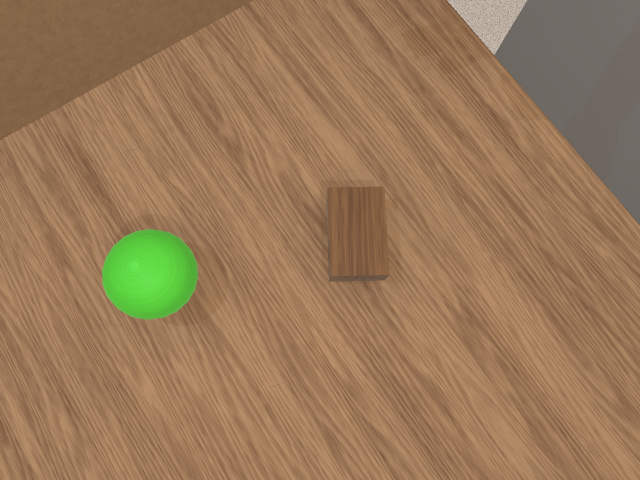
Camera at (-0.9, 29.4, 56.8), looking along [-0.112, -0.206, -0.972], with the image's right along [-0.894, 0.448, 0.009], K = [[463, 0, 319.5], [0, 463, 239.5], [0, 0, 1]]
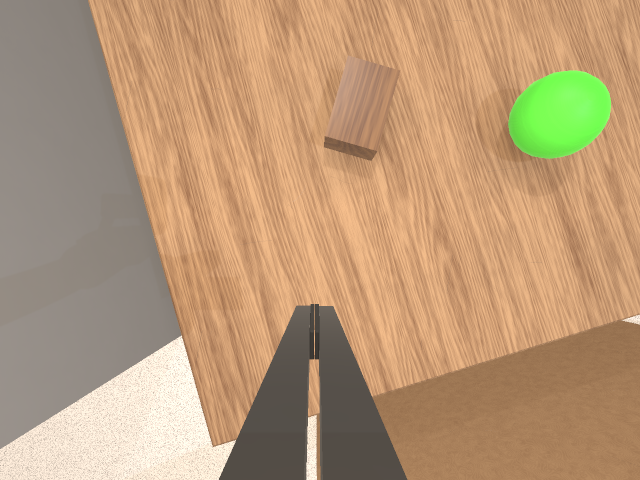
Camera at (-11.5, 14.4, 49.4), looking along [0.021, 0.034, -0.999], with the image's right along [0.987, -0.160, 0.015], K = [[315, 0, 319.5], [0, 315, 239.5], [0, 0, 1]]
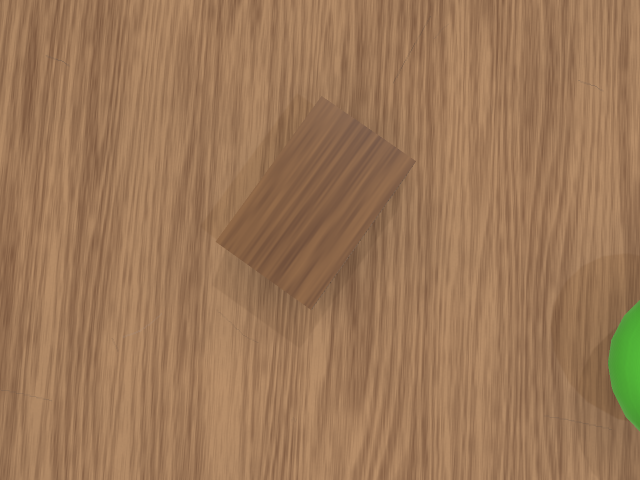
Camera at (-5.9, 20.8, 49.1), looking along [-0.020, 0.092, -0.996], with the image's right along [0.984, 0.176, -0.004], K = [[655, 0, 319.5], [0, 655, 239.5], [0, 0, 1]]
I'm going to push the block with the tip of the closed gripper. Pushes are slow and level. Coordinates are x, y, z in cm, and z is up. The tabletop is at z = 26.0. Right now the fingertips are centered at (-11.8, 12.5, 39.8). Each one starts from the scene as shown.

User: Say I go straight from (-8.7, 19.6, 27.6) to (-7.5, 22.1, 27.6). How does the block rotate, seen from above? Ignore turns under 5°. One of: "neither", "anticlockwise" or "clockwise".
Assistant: neither

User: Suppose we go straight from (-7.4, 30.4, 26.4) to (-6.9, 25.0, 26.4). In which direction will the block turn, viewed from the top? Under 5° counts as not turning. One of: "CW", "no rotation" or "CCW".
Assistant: no rotation
